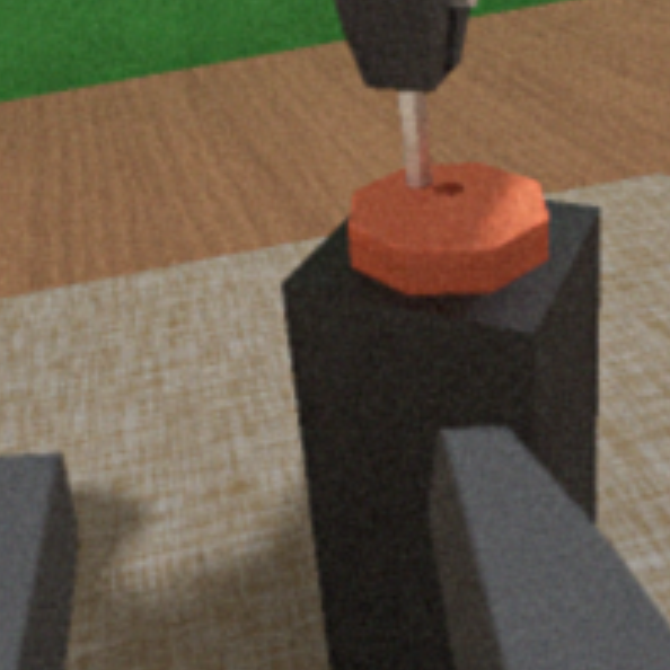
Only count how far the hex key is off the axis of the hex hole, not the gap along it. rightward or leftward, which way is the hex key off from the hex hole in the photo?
leftward

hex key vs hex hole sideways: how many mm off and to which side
5.1 mm, left
